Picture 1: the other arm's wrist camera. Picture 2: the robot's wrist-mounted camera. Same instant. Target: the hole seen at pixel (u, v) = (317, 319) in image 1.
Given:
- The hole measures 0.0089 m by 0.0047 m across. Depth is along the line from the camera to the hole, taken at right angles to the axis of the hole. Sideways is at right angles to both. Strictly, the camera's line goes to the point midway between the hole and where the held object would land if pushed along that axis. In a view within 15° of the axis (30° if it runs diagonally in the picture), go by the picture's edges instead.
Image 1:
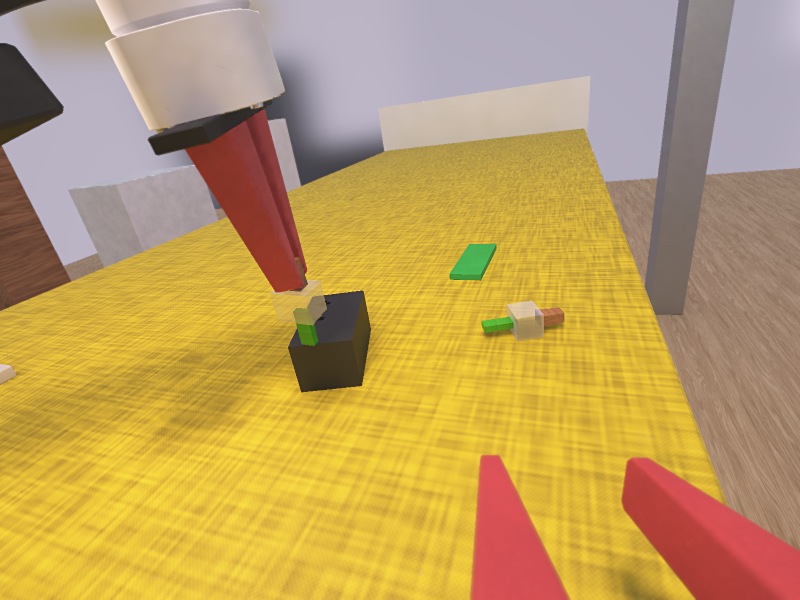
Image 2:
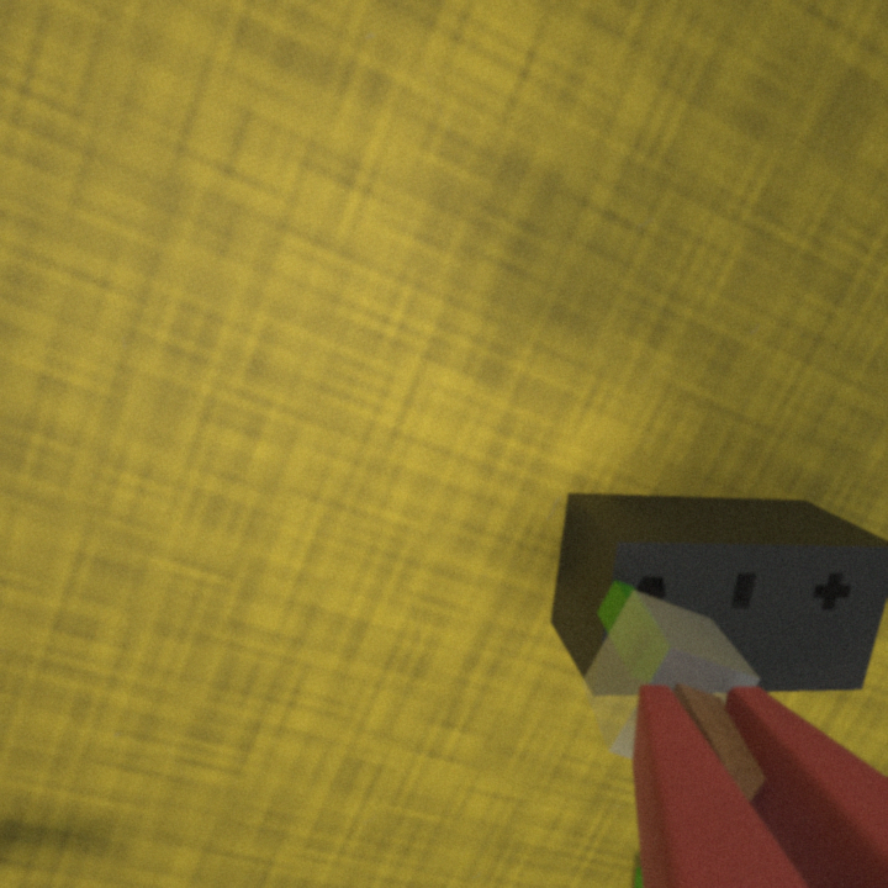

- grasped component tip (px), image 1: (310, 343)
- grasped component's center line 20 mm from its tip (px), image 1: (302, 314)
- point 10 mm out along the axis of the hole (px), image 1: (314, 305)
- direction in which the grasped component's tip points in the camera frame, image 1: [0.10, 0.86, 0.50]
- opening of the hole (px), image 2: (743, 590)
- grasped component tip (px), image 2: (614, 598)
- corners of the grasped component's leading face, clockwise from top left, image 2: (614, 580), (631, 586), (614, 617), (597, 611)
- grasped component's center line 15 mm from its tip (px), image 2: (637, 638)
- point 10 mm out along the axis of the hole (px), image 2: (771, 613)
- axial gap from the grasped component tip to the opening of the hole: 0.5 mm
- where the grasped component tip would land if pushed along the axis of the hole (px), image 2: (613, 597)
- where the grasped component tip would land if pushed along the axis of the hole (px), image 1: (310, 343)
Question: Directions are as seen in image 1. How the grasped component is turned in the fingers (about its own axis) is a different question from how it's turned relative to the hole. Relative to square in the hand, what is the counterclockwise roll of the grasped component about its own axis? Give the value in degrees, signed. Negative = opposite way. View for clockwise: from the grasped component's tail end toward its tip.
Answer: -21
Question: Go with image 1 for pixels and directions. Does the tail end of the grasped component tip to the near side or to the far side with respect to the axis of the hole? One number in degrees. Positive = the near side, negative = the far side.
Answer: 6
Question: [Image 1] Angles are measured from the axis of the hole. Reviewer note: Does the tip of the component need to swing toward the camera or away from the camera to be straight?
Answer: The tip needs to swing 6° toward the camera.
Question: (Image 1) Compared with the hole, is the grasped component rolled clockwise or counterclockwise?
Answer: clockwise
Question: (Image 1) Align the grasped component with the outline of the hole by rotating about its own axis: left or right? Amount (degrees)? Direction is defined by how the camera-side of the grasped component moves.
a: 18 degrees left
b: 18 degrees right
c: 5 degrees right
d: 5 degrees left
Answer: b
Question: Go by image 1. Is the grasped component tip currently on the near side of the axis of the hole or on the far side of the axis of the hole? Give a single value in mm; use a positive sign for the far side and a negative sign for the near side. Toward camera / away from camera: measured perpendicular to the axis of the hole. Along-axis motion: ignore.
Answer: -30.1
